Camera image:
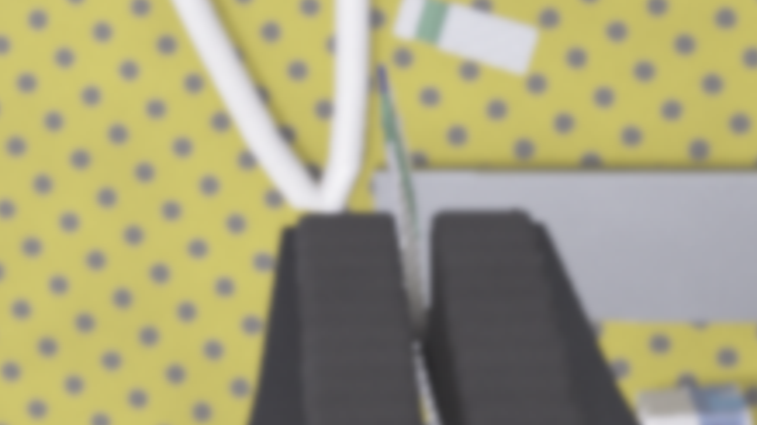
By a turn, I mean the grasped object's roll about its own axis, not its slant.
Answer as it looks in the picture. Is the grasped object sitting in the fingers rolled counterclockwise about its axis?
yes
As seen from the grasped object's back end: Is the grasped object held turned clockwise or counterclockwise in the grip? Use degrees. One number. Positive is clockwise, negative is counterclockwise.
-13
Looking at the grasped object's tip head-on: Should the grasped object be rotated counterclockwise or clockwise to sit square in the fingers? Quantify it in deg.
counterclockwise, 13°
